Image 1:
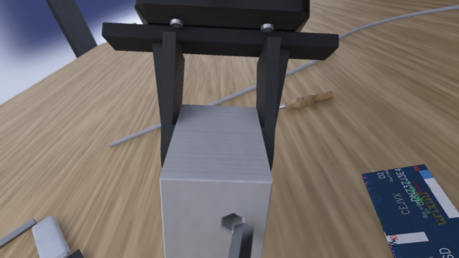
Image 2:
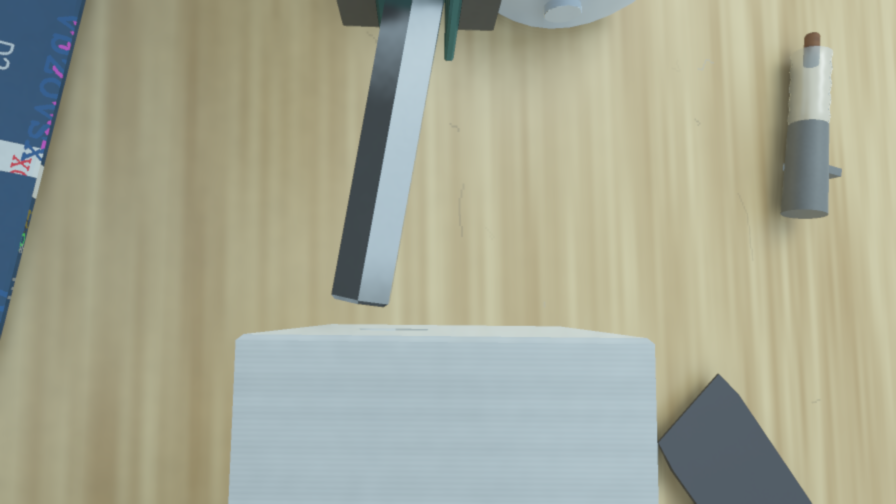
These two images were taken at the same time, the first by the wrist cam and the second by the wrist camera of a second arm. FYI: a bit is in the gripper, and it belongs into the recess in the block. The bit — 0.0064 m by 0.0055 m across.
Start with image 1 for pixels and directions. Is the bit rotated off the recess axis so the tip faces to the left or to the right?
right
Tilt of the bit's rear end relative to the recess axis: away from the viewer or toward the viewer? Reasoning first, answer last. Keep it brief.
If it were straight, the bit would be seen about 46° from end-on
It's seen about 41° from end-on
Its rear end leans 46 - 41 = 5° toward the viewer, so its tip points away from the viewer
Answer: toward
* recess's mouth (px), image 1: (232, 223)
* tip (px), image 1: (244, 230)
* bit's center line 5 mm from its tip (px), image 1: (242, 243)
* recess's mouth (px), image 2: (392, 329)
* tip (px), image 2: (360, 302)
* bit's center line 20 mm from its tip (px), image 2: (397, 102)
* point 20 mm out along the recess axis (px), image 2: (396, 129)
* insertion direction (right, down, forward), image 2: [-0.01, 1.00, -0.10]
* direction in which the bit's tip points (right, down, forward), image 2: [-0.18, 0.98, -0.02]
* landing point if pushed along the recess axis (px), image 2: (360, 329)
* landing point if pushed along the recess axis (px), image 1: (243, 223)
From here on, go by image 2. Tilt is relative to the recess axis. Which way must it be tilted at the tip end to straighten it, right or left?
right
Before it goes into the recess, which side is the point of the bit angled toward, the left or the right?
It's angled toward the left.
